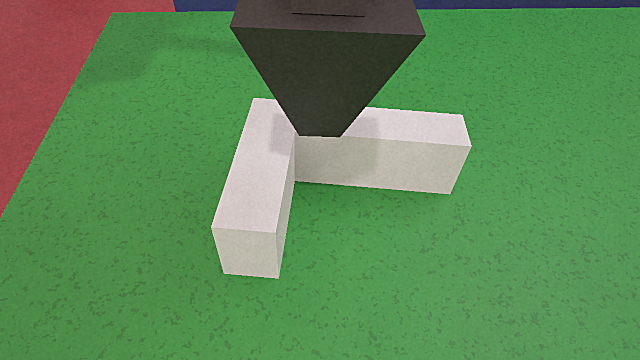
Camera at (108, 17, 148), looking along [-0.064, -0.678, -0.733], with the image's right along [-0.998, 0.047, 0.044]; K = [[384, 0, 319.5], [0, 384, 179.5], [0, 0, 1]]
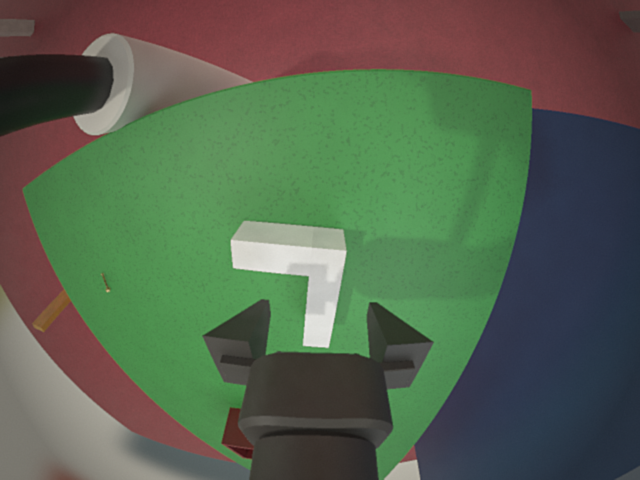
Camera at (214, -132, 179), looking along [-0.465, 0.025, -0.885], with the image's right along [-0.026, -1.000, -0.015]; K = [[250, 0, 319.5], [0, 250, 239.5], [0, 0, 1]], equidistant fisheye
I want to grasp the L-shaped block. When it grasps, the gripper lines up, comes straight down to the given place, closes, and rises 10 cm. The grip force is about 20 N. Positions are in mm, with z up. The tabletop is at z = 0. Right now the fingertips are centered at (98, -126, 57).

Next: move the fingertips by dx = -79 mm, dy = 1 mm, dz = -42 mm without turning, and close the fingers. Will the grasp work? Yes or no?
Yes

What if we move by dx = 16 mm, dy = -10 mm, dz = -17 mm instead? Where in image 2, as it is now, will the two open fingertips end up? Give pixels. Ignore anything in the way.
(285, 273) and (380, 275)

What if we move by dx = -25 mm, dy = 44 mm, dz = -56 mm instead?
(239, 284) and (308, 288)

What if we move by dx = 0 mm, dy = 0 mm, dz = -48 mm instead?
(280, 267) and (359, 269)
